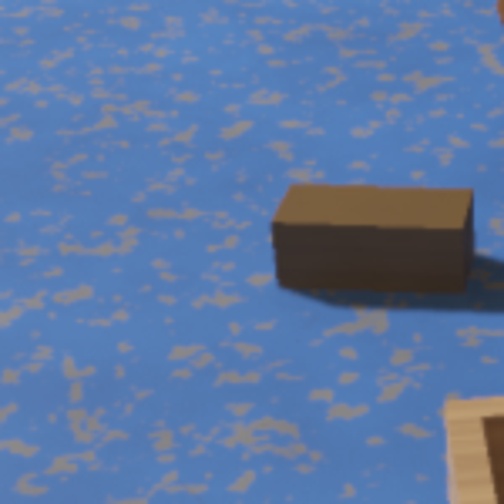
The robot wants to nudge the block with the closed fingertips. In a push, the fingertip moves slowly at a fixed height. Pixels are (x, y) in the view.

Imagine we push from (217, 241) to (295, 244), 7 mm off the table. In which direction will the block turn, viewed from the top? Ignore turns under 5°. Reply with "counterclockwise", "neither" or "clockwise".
neither
